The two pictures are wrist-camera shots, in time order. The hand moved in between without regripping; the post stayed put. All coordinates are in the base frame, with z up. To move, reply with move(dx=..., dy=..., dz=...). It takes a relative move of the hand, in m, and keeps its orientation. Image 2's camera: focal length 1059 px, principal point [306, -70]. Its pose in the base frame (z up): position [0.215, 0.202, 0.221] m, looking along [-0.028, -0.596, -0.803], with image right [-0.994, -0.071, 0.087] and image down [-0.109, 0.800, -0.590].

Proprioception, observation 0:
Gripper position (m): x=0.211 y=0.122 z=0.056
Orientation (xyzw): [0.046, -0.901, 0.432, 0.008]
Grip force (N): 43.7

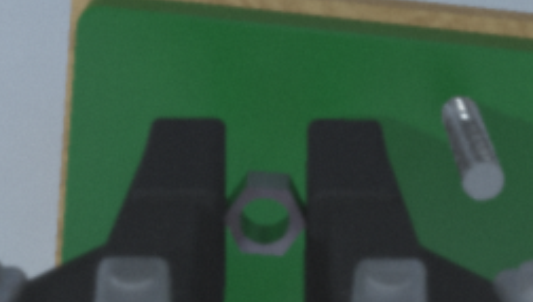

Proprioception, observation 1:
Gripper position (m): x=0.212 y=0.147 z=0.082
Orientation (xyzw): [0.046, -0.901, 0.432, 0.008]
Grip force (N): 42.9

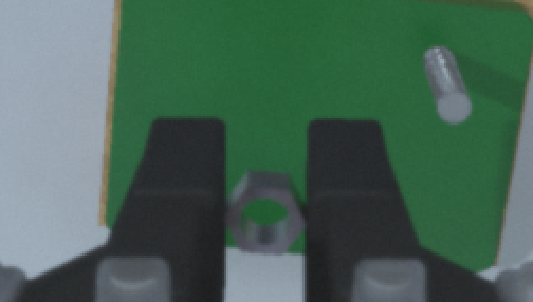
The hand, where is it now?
x=0.212 y=0.147 z=0.082
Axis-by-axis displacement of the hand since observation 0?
x=0.001 y=0.025 z=0.026
